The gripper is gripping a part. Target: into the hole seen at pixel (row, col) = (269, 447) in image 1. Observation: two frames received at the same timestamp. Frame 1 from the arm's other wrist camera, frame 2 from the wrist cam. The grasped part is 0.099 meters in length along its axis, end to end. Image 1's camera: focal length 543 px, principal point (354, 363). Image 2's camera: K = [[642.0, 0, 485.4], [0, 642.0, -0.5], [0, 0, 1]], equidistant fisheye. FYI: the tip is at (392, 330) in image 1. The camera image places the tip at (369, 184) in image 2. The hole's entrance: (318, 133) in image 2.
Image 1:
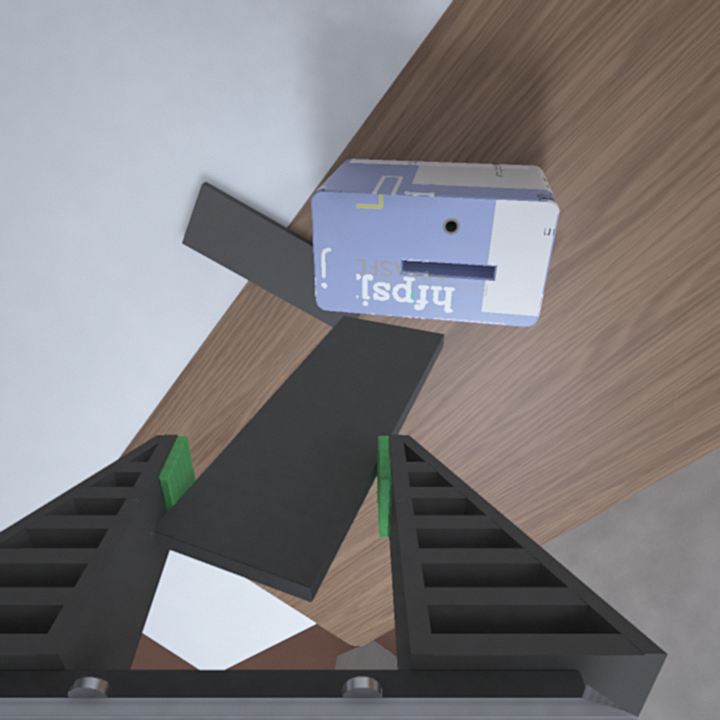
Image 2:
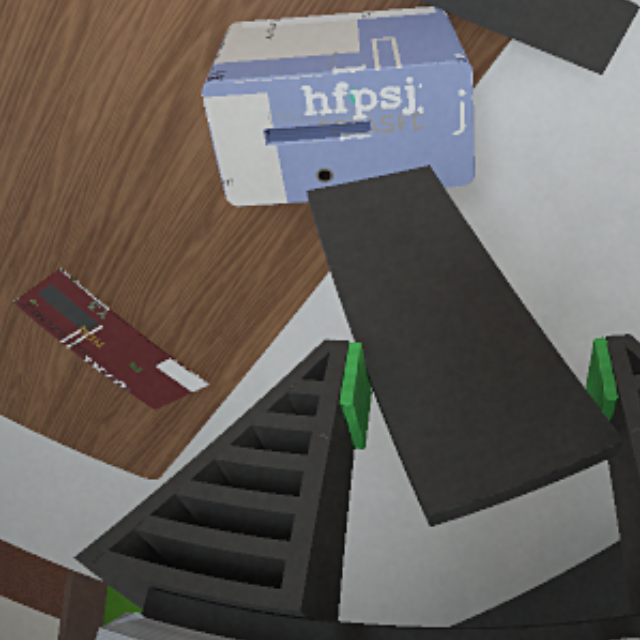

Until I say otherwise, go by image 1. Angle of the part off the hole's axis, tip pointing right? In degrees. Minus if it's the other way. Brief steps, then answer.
Tip at (392, 330)
50 mm back along its center line: (331, 417)
If it were straight, that would be at (367, 422)
The difference has a component of 36.7 px left
At about 3.87 px/mm, that's 36.7 / 3.87 = 9.5 mm
Its back end leans asin(9.5 / 50) = 11° that way, so its tip points right
So: 11
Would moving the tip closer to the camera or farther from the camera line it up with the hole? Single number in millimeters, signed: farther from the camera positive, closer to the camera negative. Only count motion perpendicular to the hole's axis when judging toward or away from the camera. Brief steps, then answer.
Image 1: tip at (392, 330), hole at (447, 269)
Image 2: tip at (369, 184), hole at (318, 133)
Let g be the gap along the axis, d the offset away from image 1's camera, and s the offset to the right in image 1
s ≈ -14.9 mm
In image 1 it looks 21.3 mm out along the axis: 0.37 g + 0.92 d + 0.09 s = 21.3
In image 2 it looks 13.4 mm out along the axis: 0.5 g - 0.86 d + 0.04 s = 13.4
Solving: g = 41.6 mm, d = 7.9 mm
So: -7.9
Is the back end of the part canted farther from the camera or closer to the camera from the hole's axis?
Farther
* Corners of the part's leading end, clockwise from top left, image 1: (343, 315), (444, 333), (443, 346), (344, 327)
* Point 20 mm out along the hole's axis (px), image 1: (444, 291)
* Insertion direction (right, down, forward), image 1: [0.19, -0.52, 0.83]
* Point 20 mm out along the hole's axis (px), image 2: (317, 165)
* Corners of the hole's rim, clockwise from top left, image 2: (265, 130), (370, 122), (371, 135), (267, 144)
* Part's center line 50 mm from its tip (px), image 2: (429, 305)
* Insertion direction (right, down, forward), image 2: [-0.21, -0.31, 0.93]
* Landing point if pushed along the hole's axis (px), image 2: (363, 113)
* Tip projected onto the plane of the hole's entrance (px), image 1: (405, 281)
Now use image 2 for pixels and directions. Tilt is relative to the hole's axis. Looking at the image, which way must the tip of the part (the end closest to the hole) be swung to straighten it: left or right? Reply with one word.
right
